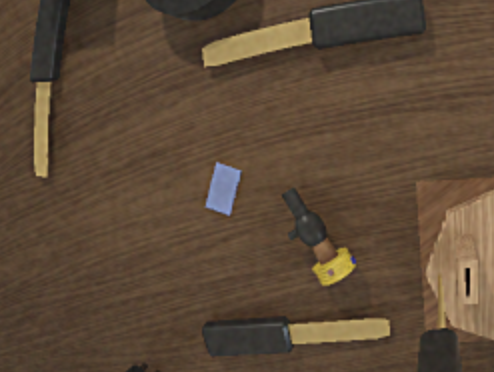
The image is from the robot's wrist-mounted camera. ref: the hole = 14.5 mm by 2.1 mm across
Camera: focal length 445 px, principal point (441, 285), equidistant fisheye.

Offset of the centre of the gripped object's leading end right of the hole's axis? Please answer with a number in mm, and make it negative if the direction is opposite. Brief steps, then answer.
Leading end at (441, 283), hole at (467, 282)
Gap along the axis ≈ 0.8 mm
Pushed straight in, it lands at (441, 282)
Its miss has a component of 26.2 px left
Scale that way ≈ 2.17 px/mm
Offset = 26.2 / 2.17 = 12.1 mm
Answer: -12.1

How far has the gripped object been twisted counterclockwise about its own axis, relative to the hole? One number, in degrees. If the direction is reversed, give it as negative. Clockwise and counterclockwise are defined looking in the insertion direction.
5
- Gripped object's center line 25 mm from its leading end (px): (441, 307)
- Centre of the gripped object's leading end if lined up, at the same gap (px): (467, 283)
